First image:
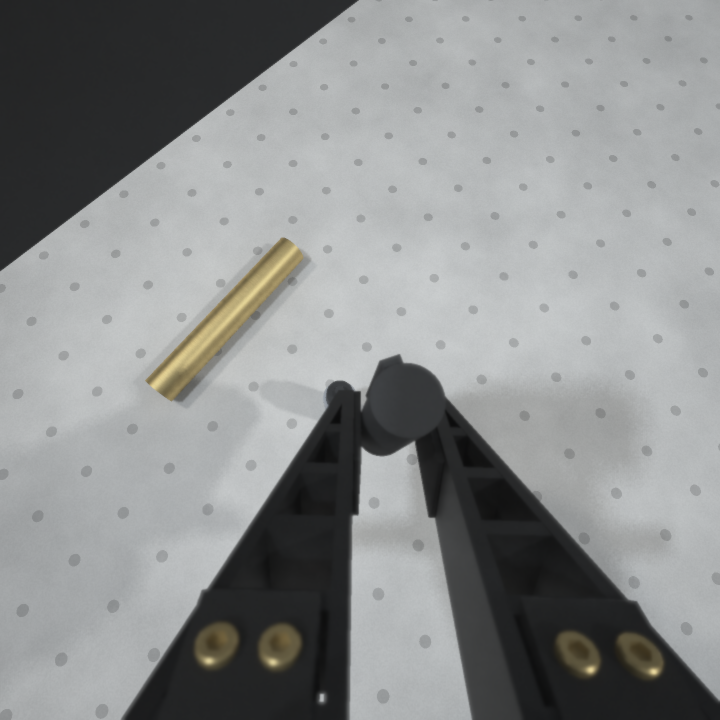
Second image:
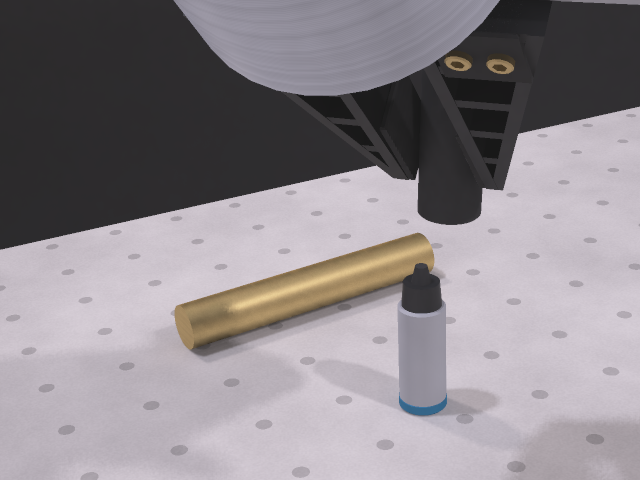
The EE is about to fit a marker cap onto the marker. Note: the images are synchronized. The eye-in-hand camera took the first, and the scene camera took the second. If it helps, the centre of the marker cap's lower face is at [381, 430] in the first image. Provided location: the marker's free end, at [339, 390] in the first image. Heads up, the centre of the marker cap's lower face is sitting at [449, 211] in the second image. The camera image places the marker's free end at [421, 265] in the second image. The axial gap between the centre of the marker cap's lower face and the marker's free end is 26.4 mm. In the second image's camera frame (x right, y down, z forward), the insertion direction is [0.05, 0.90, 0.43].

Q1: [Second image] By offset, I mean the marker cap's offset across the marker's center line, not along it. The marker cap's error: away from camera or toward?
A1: Toward the camera.
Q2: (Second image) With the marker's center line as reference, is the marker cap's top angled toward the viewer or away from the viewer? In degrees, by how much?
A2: toward, 1°
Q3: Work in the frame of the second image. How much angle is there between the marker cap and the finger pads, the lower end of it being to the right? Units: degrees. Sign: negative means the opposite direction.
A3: -3
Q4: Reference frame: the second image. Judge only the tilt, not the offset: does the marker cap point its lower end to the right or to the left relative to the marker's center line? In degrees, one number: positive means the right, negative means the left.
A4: -2
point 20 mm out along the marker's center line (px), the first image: [338, 377]
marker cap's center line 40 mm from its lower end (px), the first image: [401, 406]
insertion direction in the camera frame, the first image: [-0.02, 0.29, 0.96]
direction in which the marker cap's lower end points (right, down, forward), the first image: [-0.06, 0.28, 0.96]
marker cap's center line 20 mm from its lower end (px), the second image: [452, 138]
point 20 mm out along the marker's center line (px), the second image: [420, 201]
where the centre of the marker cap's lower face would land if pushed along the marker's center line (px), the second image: [449, 302]
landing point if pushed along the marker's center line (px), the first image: [375, 440]
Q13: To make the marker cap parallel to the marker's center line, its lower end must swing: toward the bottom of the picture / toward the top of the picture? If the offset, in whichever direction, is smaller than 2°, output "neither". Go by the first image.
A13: neither
